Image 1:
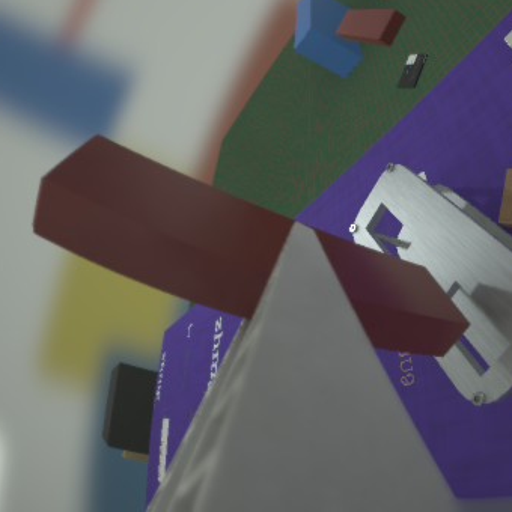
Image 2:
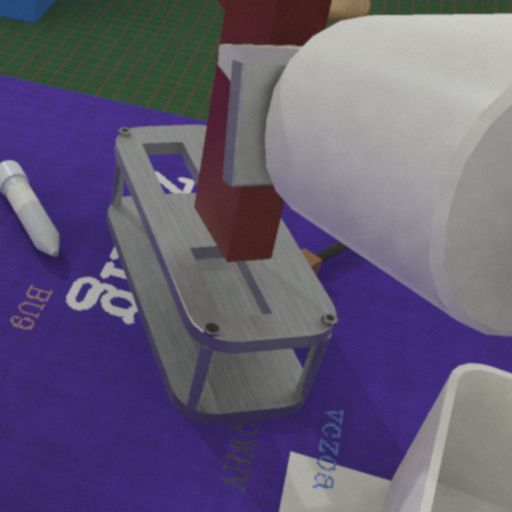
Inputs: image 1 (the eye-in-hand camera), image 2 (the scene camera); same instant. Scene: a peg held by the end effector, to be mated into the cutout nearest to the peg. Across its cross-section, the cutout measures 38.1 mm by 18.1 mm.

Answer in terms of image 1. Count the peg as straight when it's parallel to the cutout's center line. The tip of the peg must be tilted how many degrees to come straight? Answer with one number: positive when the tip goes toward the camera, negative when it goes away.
-4°

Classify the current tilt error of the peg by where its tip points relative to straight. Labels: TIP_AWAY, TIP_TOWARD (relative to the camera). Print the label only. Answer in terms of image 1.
TIP_TOWARD

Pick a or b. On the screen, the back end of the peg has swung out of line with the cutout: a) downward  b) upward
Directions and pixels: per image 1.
b

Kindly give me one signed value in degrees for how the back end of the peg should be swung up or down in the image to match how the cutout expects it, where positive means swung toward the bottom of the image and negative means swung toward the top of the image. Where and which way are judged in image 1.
+3°

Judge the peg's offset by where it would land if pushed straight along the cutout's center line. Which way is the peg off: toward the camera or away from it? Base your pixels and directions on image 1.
Away from the camera, 6.5 mm.

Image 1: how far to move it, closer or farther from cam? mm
closer, 6.5 mm

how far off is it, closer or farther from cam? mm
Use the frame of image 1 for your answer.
farther, 6.5 mm

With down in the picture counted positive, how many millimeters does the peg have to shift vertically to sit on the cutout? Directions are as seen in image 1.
5.1 mm
